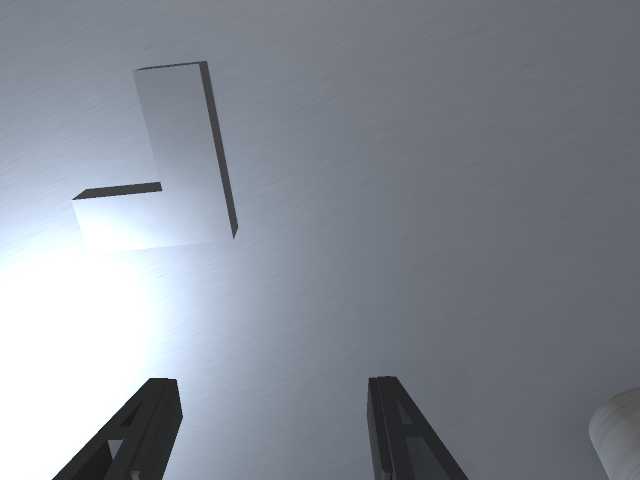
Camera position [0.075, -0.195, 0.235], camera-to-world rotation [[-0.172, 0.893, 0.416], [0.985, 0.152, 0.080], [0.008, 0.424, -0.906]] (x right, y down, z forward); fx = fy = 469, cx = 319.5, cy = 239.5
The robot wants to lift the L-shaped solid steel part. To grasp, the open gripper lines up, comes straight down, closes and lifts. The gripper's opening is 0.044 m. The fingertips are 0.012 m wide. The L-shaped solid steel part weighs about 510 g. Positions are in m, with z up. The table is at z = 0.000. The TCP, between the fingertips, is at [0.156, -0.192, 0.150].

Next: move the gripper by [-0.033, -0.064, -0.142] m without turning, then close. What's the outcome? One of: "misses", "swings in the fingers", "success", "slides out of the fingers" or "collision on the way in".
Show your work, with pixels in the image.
Open fingertips: [125, 106] and [218, 105]
Their height above the table: 0.008 m
Way in: clear.
The fingers overlap it by 0.009 m from their tips.
Width at the pads: 0.031 m
Once gripped, the pads press on it about 5° from head-on.
Weight: about 510 g
Center of mass: [169, 179], 0.037 m horizontally from the middle of where it's gripped
That's more twist than the pads can resist.
Answer: swings in the fingers
